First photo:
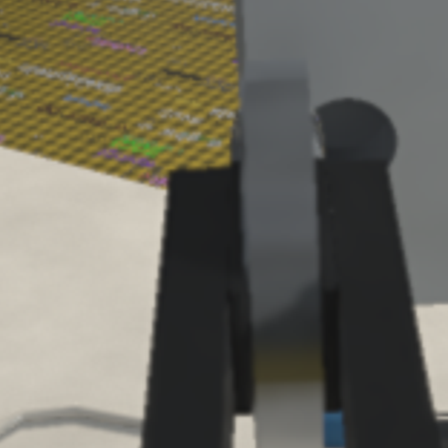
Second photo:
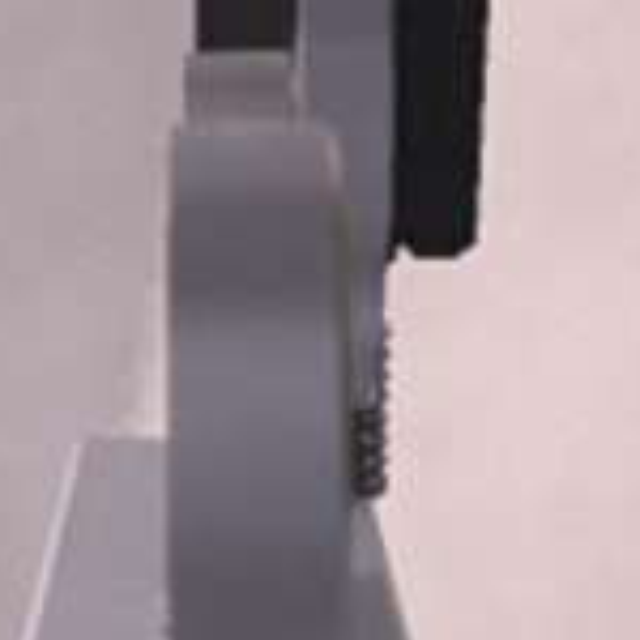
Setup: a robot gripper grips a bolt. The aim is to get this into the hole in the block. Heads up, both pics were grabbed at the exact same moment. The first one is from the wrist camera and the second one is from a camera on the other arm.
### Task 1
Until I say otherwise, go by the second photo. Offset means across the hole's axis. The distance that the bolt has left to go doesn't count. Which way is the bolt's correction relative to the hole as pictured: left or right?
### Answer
Left

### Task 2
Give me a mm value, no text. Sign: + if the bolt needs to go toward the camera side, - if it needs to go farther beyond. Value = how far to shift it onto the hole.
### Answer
-1.5

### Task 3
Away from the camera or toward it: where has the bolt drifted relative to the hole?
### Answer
Toward it

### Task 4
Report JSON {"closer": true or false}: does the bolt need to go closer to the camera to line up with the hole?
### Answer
{"closer": false}
